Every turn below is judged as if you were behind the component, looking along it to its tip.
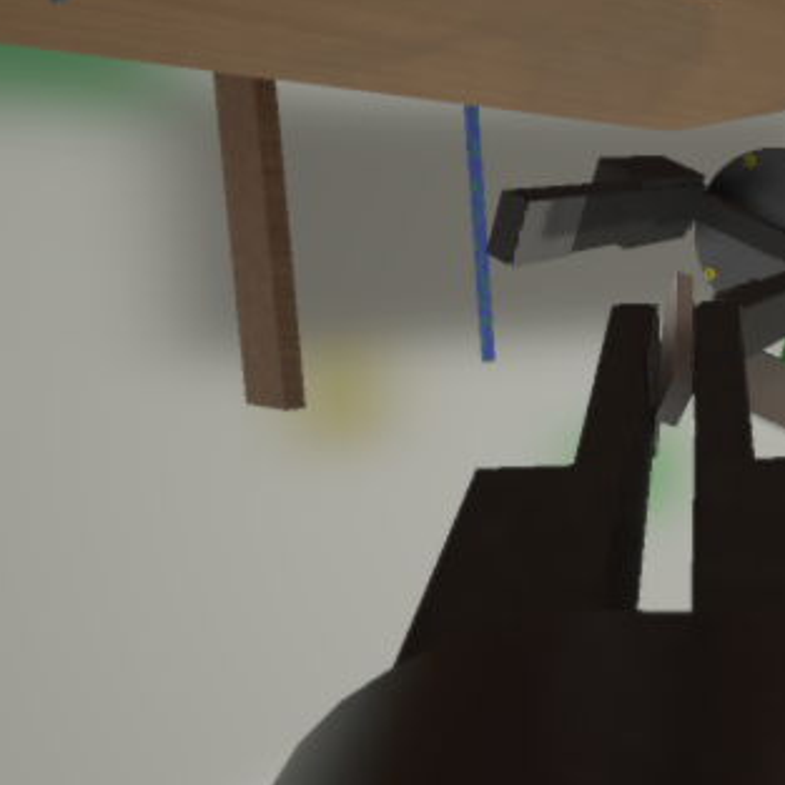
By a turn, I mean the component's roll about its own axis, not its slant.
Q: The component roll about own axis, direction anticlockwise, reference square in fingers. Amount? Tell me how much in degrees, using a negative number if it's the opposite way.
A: -26

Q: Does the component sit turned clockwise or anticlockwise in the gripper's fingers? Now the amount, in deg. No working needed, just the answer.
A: Clockwise, 26°
